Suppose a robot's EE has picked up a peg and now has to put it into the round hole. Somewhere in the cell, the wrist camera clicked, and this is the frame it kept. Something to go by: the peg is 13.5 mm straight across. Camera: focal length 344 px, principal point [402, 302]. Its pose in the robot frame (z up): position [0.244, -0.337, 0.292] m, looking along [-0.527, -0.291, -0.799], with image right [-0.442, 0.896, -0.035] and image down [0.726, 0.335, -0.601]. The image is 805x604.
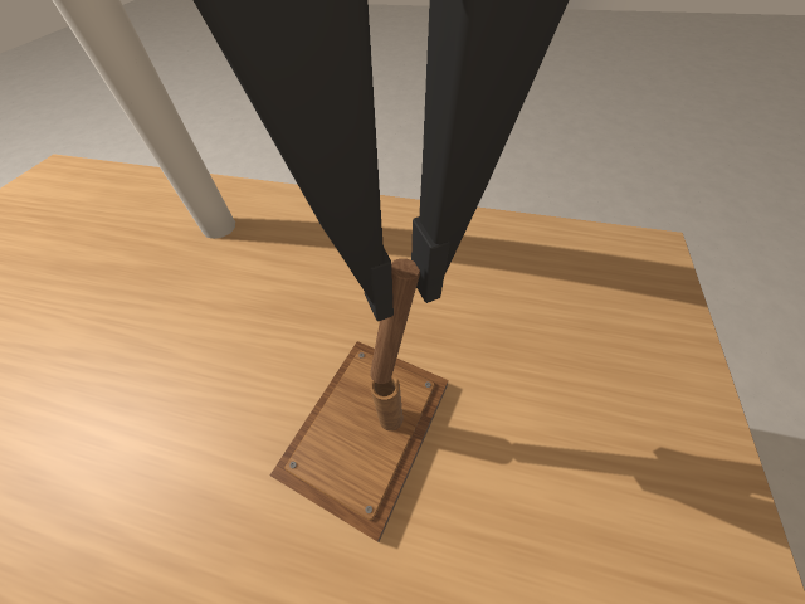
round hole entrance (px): [384, 385]
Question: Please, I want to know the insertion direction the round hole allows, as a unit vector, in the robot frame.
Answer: [0.00, 0.00, -1.00]
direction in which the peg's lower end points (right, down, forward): [-0.16, 0.66, 0.73]
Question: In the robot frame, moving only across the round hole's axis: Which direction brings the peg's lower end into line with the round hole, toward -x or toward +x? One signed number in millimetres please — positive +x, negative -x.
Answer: 1
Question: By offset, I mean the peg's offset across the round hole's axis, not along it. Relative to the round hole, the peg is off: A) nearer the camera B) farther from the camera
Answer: B
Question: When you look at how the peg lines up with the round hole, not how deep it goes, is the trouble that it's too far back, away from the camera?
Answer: Yes
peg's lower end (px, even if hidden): [381, 374]
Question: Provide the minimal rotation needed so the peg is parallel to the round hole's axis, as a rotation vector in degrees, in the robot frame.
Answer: [8, 10, 0]
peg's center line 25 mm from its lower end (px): [386, 352]
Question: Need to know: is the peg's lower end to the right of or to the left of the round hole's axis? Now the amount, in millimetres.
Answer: 1 mm left
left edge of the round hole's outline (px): [374, 387]
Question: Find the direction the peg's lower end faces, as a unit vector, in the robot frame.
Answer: [0.17, -0.13, -0.98]
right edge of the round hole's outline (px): [395, 382]
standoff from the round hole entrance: 12 mm
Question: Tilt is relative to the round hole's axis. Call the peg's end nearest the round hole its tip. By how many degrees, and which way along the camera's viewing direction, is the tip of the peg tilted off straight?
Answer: 3° toward the camera
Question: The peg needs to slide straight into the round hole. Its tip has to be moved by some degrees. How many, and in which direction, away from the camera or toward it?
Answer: 3 degrees, away from the camera.
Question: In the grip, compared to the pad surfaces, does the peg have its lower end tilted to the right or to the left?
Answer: left
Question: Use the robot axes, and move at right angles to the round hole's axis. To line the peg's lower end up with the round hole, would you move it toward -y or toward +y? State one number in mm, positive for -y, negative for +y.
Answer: -2
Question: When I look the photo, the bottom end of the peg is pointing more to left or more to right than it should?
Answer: left
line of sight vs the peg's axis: 31°
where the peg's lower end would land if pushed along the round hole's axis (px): [382, 382]
